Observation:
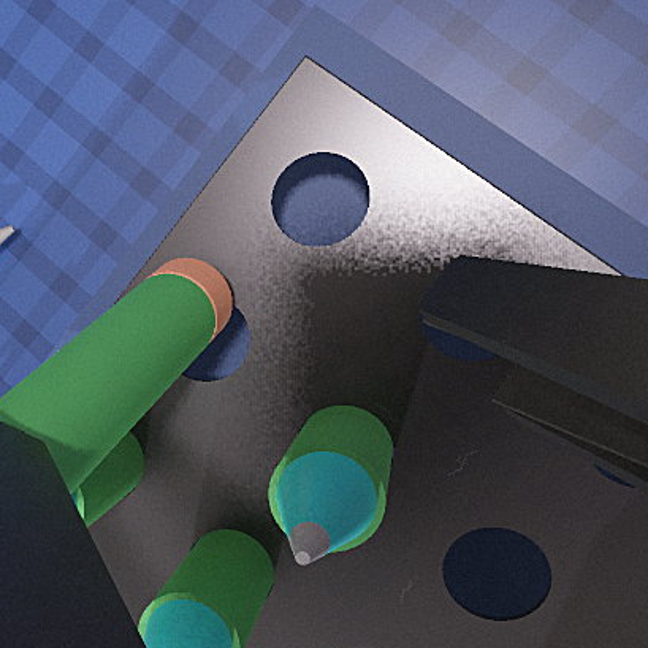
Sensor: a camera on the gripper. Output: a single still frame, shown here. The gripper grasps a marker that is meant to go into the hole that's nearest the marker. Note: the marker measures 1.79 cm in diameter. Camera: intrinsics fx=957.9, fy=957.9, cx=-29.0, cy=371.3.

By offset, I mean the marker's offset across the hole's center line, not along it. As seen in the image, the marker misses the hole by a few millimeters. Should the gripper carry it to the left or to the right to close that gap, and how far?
To the right, 2.1 mm
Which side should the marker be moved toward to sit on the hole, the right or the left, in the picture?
right
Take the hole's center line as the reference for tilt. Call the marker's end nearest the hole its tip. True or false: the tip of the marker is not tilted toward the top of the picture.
False
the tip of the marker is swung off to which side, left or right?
right
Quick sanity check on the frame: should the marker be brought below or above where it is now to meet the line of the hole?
Below
